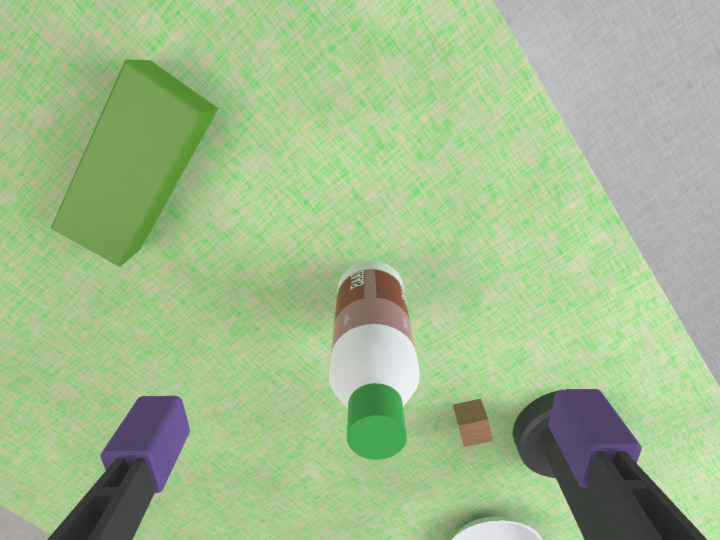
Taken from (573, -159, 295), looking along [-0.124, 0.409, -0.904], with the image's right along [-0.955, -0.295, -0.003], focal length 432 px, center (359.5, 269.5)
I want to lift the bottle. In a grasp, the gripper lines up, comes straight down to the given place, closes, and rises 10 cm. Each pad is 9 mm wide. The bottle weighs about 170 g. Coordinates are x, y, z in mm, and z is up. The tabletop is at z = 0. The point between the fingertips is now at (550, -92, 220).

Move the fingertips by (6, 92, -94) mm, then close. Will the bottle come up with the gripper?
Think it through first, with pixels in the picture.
Open fingertips: (219, 408) and (380, 405)
Their height above the table: 126 mm
Way in: a finger hits the bottle at (403, 428).
Answer: No

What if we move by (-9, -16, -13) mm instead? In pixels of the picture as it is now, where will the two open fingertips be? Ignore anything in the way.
(251, 336) and (593, 330)

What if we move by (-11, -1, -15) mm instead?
(251, 379) and (569, 374)

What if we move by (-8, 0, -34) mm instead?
(255, 338) and (530, 333)

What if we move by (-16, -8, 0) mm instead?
(264, 405) and (633, 399)

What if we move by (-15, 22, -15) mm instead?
(250, 443) and (541, 439)

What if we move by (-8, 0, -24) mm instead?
(245, 358) and (541, 353)
